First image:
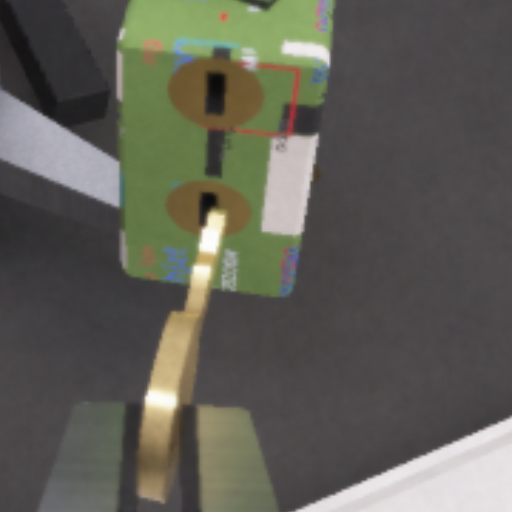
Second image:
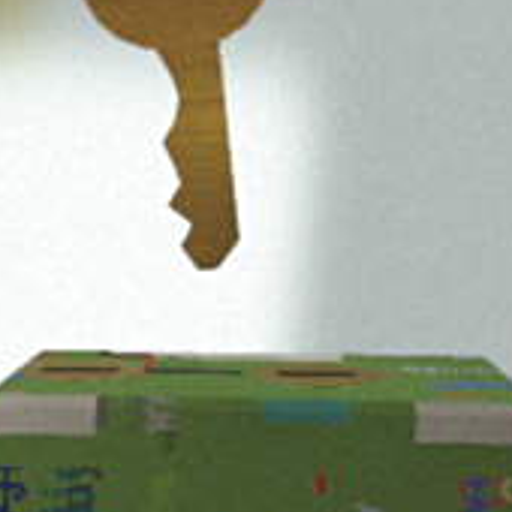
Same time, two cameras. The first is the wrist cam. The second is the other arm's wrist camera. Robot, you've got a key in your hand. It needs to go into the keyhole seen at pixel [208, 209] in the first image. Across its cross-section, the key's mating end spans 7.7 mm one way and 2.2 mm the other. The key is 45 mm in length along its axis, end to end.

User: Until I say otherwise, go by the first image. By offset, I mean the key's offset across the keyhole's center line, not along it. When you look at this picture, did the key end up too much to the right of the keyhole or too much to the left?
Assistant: right
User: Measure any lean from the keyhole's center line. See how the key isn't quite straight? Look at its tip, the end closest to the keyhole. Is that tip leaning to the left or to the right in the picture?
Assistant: Right
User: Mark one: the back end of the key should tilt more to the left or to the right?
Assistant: right
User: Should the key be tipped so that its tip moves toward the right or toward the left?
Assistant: Its tip should move toward the left.
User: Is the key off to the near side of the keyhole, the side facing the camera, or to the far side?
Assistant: near
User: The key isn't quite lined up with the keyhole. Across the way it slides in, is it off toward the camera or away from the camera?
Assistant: toward
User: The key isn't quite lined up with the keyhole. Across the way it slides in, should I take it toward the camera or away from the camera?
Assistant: away
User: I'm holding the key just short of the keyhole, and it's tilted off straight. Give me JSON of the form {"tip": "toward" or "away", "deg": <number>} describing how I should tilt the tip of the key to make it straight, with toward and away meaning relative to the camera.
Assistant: {"tip": "toward", "deg": 7}
